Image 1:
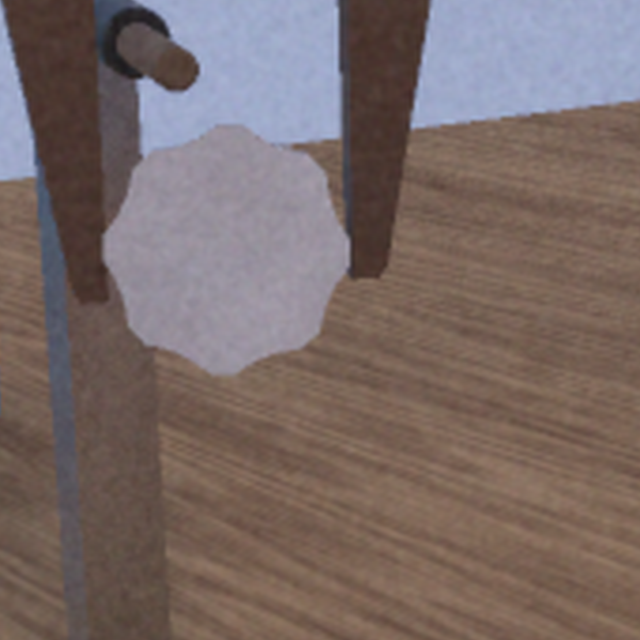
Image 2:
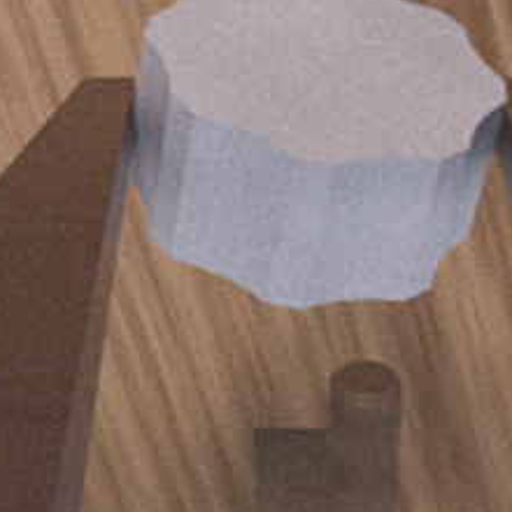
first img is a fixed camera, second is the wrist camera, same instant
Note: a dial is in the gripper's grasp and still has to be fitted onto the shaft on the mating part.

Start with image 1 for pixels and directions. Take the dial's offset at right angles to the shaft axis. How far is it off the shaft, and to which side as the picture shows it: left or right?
6.9 mm to the right

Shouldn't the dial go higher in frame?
Yes

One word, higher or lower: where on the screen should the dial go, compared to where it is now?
higher

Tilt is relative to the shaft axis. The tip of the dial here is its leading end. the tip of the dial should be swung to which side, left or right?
left

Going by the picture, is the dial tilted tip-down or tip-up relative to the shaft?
tip-down

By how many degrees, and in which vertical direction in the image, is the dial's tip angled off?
5.5° down

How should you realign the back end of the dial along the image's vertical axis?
Tilt it down
